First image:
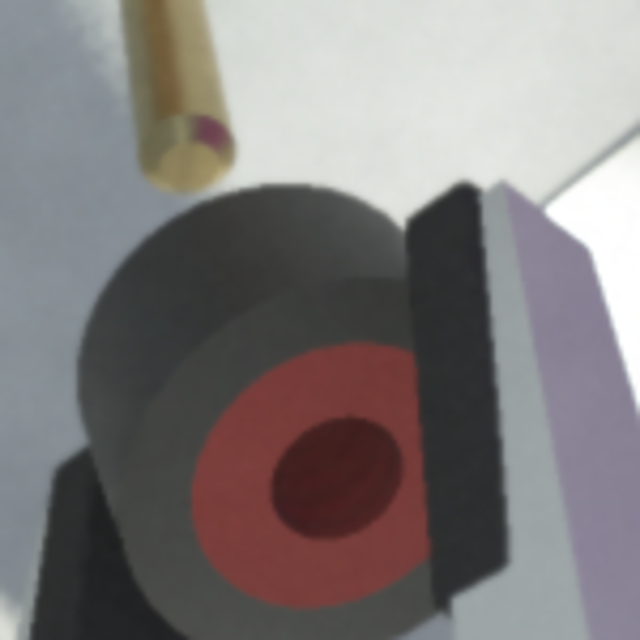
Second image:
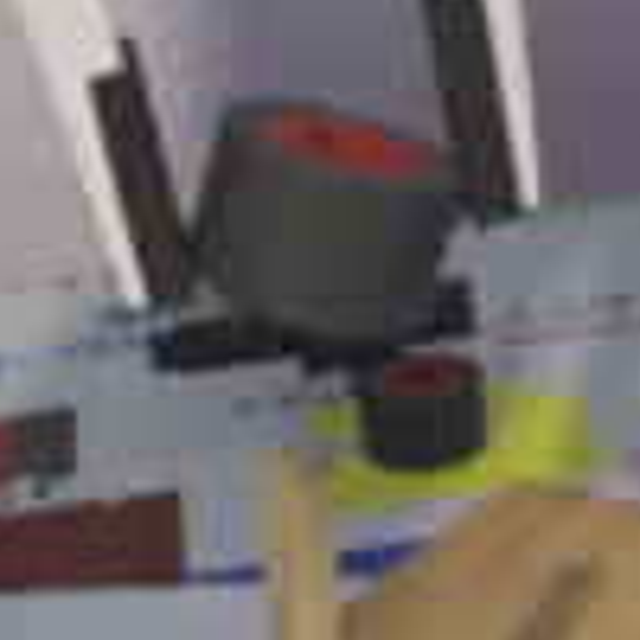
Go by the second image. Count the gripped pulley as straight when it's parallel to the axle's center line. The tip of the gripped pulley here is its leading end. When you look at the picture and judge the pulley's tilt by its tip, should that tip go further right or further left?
The tip should go further right.
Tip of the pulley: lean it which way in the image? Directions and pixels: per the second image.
Right
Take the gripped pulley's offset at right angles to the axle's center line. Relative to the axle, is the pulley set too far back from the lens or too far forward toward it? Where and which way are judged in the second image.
Too far forward toward the lens, 3.1 mm.
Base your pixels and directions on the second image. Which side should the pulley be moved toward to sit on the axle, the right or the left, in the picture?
left
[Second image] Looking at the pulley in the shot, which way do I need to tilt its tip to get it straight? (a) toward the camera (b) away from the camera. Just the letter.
b
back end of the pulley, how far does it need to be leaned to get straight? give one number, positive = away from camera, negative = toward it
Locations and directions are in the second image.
-6°
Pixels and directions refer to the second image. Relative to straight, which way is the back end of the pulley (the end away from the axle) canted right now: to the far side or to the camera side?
Far side
